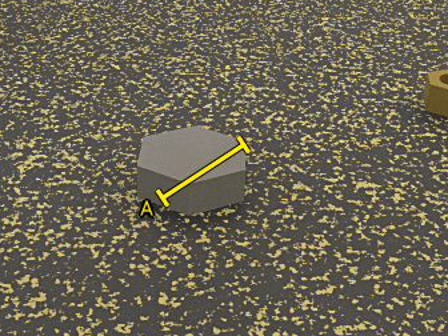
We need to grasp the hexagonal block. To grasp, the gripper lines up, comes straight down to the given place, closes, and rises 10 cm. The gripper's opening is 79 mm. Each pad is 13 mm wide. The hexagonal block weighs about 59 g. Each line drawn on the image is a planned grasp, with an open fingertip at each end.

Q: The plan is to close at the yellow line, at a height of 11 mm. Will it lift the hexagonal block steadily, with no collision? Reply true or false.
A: true
